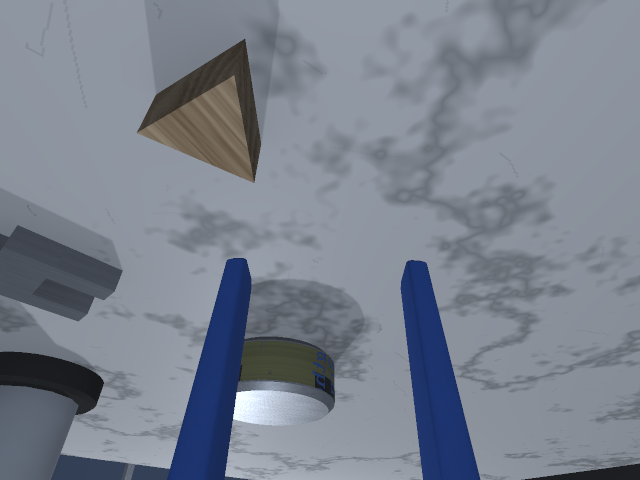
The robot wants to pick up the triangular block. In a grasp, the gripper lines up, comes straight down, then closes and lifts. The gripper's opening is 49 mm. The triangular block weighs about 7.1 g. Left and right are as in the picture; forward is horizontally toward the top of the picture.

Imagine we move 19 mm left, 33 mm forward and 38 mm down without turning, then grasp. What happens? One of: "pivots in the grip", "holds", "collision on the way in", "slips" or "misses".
collision on the way in
